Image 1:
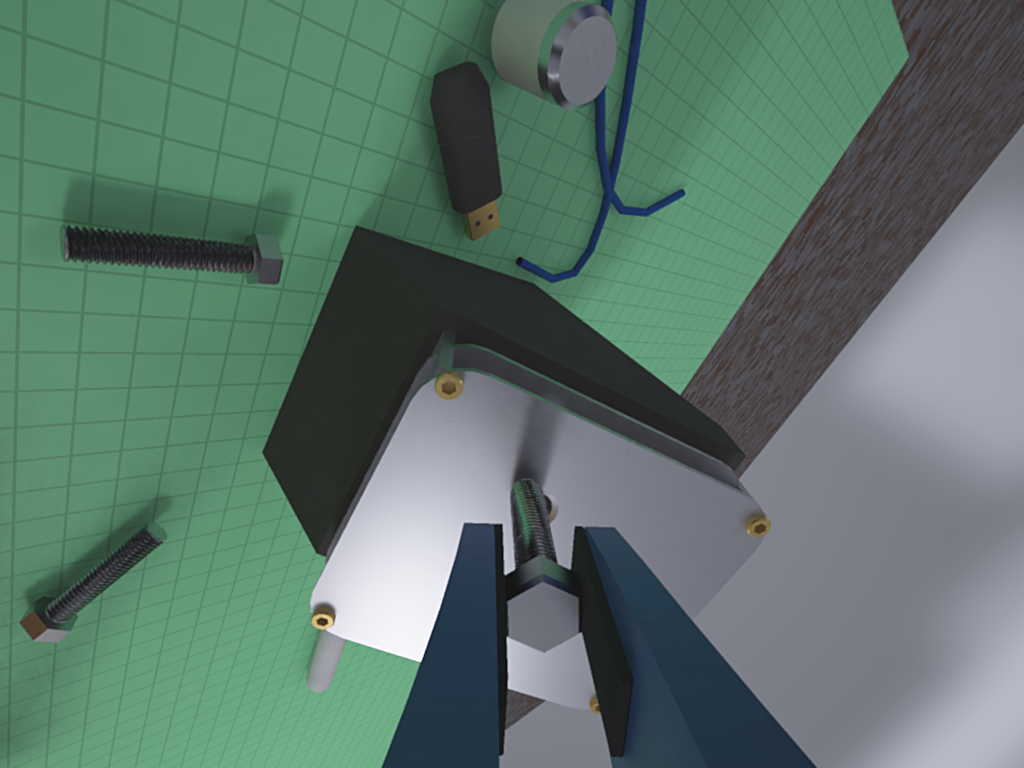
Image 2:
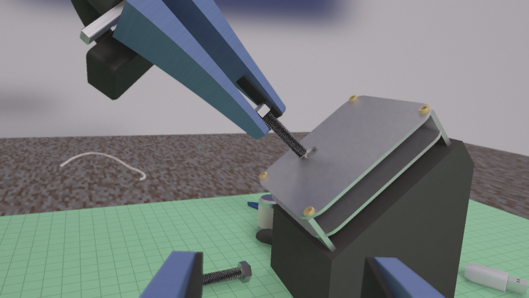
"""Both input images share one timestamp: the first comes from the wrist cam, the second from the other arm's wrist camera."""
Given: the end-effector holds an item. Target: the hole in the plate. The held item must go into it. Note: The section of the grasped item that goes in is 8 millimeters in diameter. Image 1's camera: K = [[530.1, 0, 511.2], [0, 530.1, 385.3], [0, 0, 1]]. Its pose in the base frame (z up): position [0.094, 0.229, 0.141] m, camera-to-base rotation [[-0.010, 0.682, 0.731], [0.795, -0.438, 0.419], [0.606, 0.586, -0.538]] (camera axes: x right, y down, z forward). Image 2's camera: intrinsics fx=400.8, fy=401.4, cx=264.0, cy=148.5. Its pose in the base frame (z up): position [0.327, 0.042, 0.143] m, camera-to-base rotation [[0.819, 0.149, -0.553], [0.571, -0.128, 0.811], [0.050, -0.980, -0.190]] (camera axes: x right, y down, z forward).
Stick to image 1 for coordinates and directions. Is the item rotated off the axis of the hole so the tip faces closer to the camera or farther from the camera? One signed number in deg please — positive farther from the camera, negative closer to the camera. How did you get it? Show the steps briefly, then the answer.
Tip at (526, 493)
30 mm back along its center line: (536, 567)
If it were straight, that would be at (540, 592)
The difference has a component of 23.6 px closer to the camera
At about 4.14 px/mm, that's 23.6 / 4.14 = 5.7 mm
Its back end leans asin(5.7 / 30) = 11° that way, so its tip points farther from the camera
=> 11

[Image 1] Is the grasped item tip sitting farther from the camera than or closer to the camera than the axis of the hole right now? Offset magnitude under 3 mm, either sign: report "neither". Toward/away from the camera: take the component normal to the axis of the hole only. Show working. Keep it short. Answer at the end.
Image 1: tip at (526, 493), hole at (534, 509)
Image 2: tip at (303, 154), hole at (311, 152)
Let g be the gap along the axis, d the offset away from image 1's camera, and s the offset to the right in image 1
s ≈ -1.3 mm
In image 1 it looks -3.9 mm out along the axis: 0.62 g + 0.78 d + 0.01 s = -3.9
In image 2 it looks 1.9 mm out along the axis: 0.91 g - 0.27 d + 0.33 s = 1.9
Solving: g = 0.9 mm, d = -5.7 mm
=> closer

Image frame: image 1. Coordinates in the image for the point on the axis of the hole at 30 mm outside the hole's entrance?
(550, 610)

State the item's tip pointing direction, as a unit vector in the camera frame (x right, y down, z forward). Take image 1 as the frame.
[-0.03, -0.24, 0.97]

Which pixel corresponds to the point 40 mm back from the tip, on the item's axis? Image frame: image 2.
(261, 111)

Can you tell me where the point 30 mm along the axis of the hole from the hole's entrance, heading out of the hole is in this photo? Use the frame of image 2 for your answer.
(286, 116)

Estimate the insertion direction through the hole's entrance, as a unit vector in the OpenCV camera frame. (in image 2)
[0.56, 0.75, 0.36]

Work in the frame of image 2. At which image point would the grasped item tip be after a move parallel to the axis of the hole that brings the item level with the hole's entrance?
(304, 155)

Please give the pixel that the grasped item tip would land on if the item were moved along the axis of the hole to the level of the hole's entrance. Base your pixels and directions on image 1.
(526, 491)

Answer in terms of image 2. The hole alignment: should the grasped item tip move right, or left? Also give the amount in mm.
right, 5.1 mm

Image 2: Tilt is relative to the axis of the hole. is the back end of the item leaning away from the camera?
yes

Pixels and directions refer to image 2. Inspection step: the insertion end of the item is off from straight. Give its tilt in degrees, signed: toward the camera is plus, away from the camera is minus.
7°
